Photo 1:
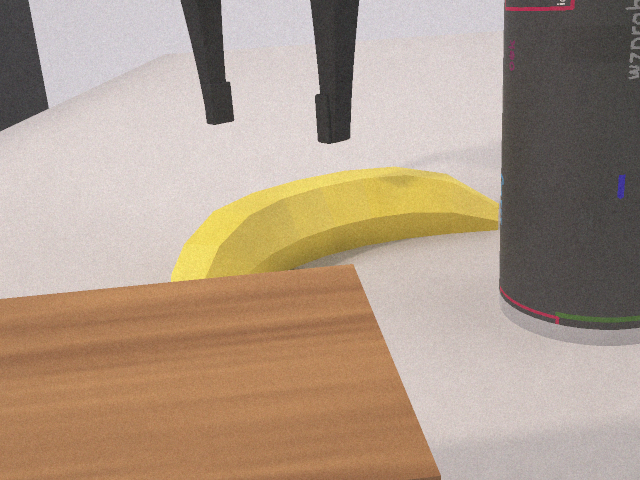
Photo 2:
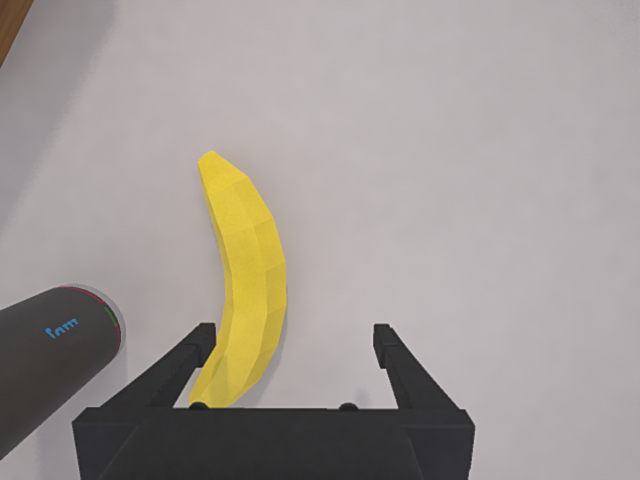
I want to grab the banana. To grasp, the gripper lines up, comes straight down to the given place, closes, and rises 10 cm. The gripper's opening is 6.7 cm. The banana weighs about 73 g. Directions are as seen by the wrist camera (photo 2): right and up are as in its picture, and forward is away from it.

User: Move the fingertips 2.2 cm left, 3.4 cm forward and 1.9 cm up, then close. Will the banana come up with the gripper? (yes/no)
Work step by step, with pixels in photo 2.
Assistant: Open fingertips: (195, 279) and (320, 280)
Their height above the table: 0.8 cm
Way in: clear.
The fingers overlap it by 2.0 cm from their tips.
Width at the pads: 3.1 cm
Once gripped, the pads press on it head-on.
Weight: about 73 g
Center of mass: (241, 299), 1.2 cm horizontally from the middle of where it's gripped
The pads can hold that.
Answer: yes
